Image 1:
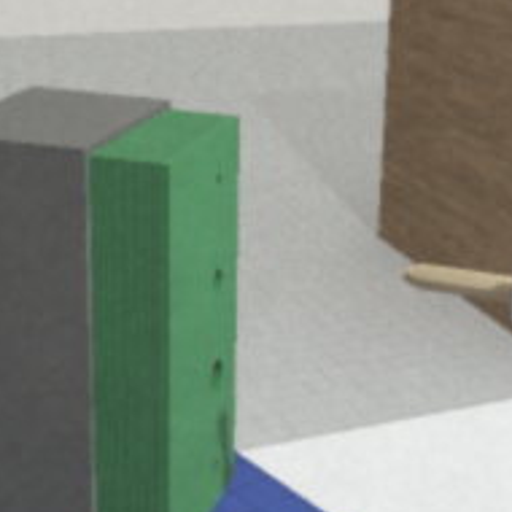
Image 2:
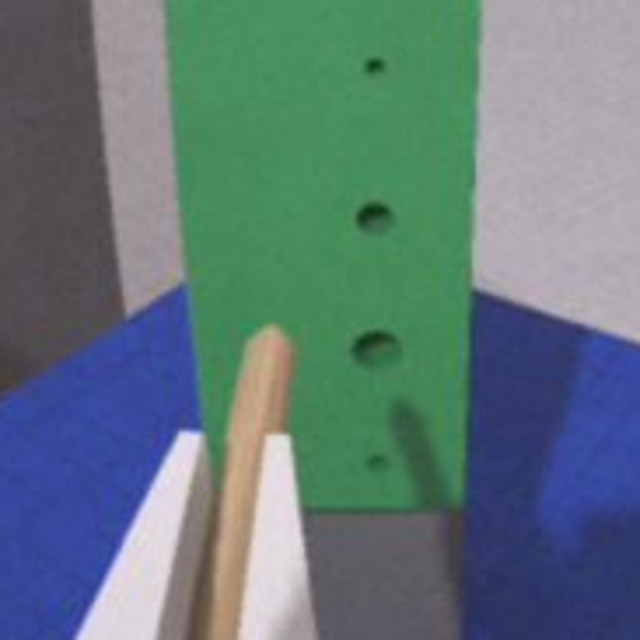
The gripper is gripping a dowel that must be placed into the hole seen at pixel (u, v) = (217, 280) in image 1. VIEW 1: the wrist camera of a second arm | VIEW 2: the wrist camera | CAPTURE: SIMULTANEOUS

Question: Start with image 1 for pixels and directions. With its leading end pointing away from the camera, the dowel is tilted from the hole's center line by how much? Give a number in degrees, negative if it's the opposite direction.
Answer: 1.9
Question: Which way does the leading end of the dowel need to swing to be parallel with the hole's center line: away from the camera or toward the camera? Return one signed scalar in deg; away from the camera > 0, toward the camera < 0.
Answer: -1.9
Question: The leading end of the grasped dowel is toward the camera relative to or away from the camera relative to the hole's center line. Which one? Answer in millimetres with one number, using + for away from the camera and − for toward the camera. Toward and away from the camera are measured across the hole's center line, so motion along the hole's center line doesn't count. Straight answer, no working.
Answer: -15.9
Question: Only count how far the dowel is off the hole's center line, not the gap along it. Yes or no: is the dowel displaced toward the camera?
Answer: Yes
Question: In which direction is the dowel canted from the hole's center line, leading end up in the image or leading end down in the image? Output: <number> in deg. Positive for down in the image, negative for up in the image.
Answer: -1.0
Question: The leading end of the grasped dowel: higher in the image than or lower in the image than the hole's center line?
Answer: Higher
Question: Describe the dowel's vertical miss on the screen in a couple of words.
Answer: Too far up
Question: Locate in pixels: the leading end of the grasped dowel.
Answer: (404, 274)
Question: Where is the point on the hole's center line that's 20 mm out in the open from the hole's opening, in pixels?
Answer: (292, 290)
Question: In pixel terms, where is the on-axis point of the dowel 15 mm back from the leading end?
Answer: (468, 283)
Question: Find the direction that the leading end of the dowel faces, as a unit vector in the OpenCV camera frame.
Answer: [-0.95, -0.12, 0.28]
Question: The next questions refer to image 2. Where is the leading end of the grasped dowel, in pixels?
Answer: (273, 334)
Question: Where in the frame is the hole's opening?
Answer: (375, 219)
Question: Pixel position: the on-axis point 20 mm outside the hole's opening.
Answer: (375, 287)
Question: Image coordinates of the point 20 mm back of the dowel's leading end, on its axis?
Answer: (253, 444)
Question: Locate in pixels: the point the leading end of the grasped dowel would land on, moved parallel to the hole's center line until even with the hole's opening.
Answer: (299, 147)
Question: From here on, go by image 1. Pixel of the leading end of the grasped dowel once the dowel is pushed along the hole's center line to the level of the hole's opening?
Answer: (201, 247)
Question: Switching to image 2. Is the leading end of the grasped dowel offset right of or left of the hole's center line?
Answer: Left
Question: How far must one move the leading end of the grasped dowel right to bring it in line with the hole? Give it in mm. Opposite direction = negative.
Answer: 12.9
